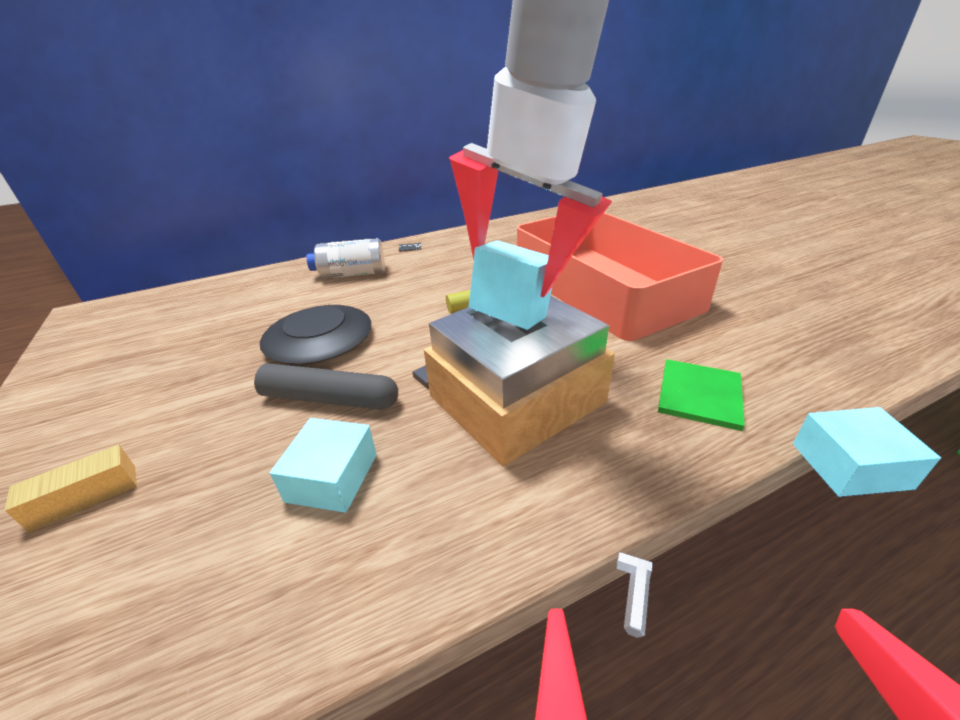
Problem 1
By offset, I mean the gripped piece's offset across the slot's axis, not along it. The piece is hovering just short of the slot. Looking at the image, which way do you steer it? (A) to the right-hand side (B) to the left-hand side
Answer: B

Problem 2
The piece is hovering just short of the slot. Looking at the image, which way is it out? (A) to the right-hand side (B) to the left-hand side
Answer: A

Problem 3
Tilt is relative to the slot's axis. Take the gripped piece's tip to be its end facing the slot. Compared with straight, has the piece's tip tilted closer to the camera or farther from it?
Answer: Closer to the camera.

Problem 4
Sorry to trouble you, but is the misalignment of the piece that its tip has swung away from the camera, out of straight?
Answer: No

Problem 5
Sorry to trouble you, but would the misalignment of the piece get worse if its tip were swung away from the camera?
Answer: No

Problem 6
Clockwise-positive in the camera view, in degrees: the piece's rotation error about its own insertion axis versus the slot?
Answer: -20°

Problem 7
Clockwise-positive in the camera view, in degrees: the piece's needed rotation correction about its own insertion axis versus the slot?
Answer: 20°

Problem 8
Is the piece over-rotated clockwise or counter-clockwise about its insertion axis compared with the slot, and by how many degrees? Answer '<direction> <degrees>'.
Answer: counter-clockwise 20

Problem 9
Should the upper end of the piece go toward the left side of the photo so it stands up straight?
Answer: Yes
